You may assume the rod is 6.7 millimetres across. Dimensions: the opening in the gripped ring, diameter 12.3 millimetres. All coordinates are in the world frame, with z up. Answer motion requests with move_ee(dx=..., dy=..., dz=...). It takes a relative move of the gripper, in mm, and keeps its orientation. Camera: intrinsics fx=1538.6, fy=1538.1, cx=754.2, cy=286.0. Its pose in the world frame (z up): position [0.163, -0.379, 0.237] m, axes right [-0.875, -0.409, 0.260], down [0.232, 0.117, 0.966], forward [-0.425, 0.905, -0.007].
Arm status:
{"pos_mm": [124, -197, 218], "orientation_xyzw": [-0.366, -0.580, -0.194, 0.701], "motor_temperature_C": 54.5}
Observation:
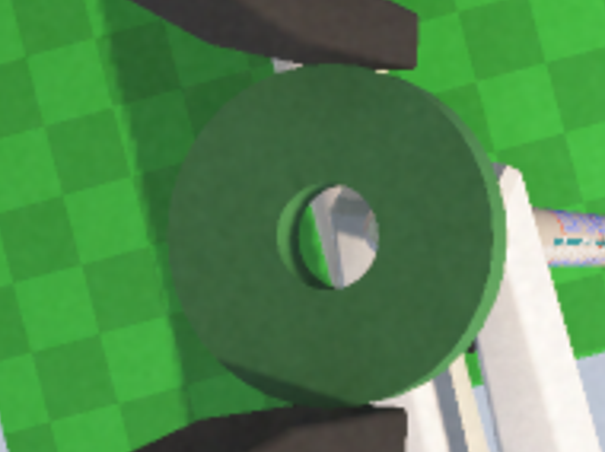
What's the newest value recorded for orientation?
[-0.366, -0.580, -0.194, 0.701]
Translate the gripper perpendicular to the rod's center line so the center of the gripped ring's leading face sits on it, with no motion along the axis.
move_ee(dx=-1, dy=-1, dz=-1)
